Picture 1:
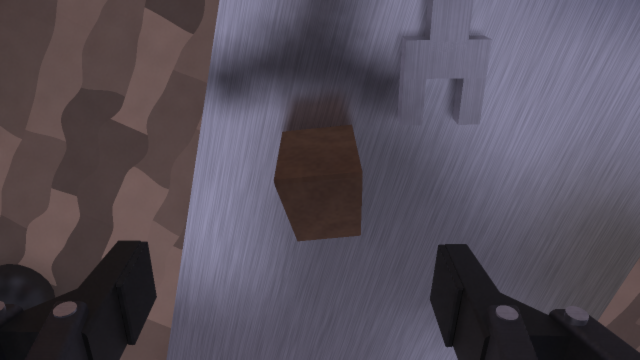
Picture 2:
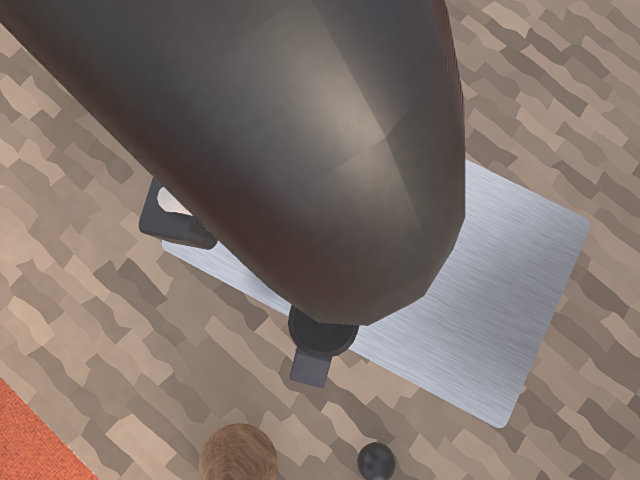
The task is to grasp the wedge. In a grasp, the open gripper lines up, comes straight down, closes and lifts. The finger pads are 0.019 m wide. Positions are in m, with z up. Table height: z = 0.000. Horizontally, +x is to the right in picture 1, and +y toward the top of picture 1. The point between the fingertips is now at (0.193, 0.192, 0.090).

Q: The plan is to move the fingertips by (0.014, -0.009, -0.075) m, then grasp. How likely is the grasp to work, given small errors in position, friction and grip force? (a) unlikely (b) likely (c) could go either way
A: b

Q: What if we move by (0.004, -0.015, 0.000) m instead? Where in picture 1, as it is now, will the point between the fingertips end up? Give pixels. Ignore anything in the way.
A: (308, 311)

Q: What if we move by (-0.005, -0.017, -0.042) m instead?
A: (286, 240)

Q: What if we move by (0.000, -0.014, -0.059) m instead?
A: (300, 212)

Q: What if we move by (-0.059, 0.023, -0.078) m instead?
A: (156, 110)
